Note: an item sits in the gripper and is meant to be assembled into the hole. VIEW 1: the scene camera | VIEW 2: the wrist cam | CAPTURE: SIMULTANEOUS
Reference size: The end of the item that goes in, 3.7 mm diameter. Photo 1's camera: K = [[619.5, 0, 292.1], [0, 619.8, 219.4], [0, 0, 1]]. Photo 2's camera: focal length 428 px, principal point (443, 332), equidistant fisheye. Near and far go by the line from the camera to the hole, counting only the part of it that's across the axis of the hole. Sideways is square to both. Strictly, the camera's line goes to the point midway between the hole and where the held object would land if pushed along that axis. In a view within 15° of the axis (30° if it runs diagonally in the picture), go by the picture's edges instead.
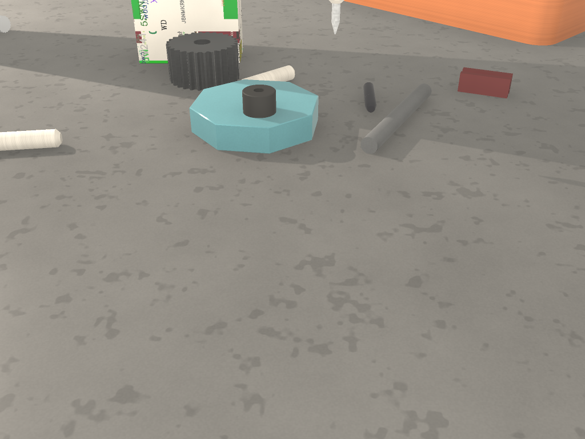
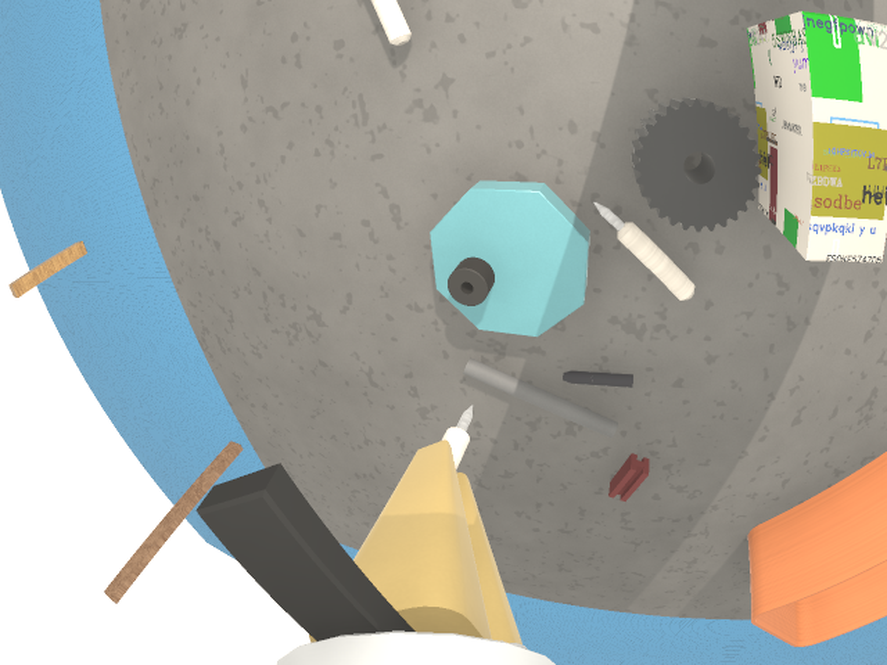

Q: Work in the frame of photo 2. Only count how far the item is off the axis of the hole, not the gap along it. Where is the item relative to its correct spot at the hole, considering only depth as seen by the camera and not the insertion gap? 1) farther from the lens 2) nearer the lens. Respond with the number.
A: 1
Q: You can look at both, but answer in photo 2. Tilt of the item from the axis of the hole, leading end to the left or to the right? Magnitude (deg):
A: 0 deg
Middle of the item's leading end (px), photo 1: (335, 34)
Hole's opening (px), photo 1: (258, 90)
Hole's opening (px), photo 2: (467, 288)
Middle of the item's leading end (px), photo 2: (472, 405)
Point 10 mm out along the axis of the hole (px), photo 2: (458, 300)
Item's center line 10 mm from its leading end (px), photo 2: (463, 424)
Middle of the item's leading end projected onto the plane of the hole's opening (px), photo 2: (491, 364)
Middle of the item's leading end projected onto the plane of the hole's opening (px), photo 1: (333, 87)
